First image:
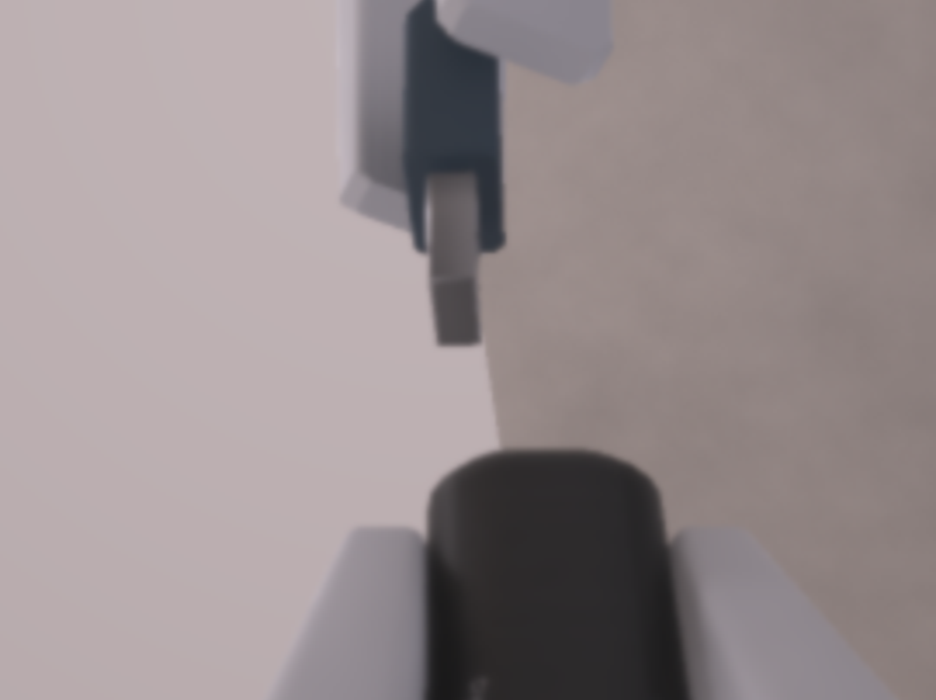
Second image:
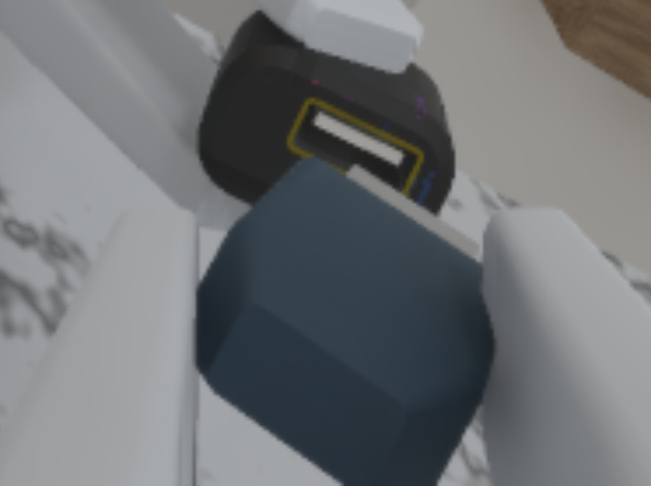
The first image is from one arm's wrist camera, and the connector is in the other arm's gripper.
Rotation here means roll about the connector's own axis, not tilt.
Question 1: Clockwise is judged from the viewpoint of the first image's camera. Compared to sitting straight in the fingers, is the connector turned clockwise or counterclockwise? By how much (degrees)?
counterclockwise, 29°
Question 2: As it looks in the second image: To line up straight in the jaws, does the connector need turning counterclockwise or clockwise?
counterclockwise
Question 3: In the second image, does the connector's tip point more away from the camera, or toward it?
away
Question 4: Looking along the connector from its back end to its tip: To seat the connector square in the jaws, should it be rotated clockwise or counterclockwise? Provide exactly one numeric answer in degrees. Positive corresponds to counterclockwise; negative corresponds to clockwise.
29
